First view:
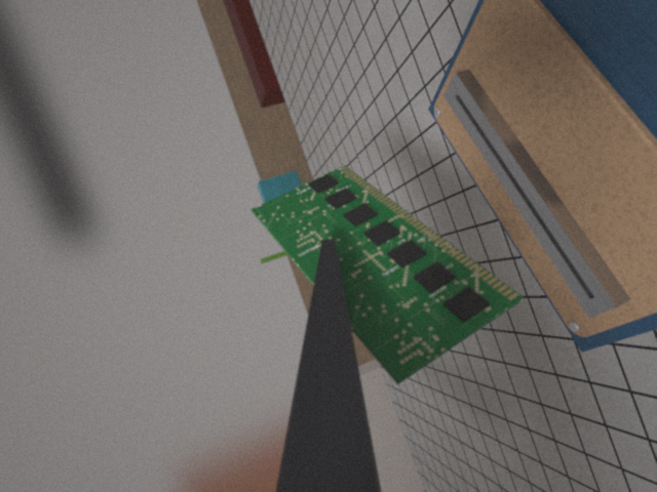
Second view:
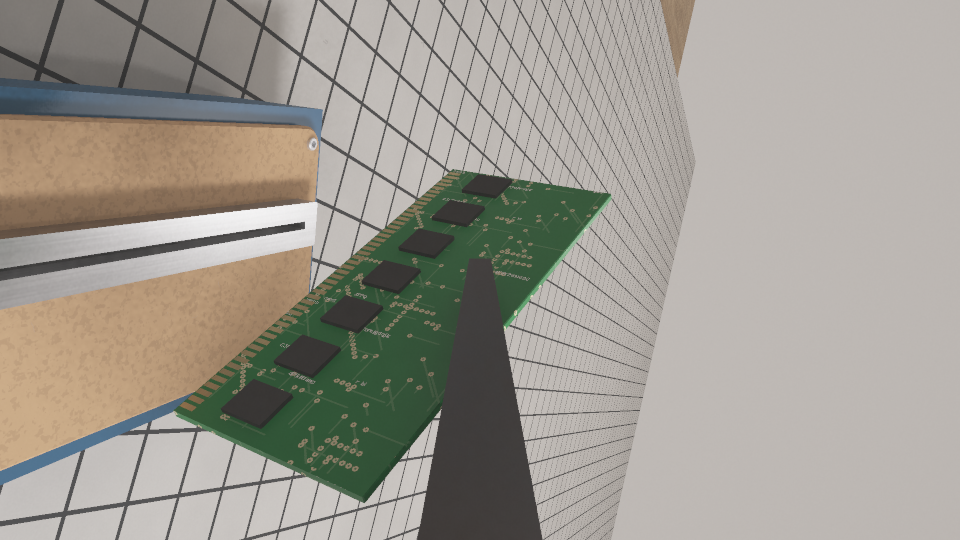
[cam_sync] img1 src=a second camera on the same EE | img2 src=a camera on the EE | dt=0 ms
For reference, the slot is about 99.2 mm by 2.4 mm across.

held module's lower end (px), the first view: (416, 219)
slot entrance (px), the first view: (517, 186)
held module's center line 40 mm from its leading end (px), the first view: (325, 268)
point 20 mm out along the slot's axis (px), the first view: (475, 201)
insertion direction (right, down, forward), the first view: [0.91, -0.32, 0.26]
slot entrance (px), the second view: (186, 244)
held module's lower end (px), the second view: (339, 269)
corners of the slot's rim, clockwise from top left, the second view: (1, 268), (301, 222), (301, 229), (1, 280)
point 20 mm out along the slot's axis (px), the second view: (248, 259)
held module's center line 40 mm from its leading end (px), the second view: (484, 308)
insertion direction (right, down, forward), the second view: [-0.91, -0.19, 0.36]
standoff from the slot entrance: 44.9 mm
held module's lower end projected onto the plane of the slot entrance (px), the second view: (191, 236)
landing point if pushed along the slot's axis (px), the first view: (512, 185)

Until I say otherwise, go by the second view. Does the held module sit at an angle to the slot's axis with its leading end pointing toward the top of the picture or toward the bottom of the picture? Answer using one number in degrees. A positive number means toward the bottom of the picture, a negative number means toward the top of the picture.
-2

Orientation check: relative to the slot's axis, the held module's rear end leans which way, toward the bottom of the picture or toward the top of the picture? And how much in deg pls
down, 2°

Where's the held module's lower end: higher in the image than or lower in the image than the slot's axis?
higher

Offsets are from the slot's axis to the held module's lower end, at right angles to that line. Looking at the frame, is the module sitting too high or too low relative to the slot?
Too high

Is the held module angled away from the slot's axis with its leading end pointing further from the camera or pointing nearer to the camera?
further

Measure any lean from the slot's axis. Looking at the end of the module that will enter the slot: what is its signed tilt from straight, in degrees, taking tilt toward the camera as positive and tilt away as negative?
-8°

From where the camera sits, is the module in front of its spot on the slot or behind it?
behind

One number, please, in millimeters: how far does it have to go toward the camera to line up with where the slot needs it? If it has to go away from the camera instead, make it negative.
+1.1 mm

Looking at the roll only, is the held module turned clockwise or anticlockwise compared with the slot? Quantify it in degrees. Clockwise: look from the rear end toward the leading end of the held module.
anticlockwise, 27°

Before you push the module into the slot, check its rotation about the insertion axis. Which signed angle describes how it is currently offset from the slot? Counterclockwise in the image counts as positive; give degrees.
+27°
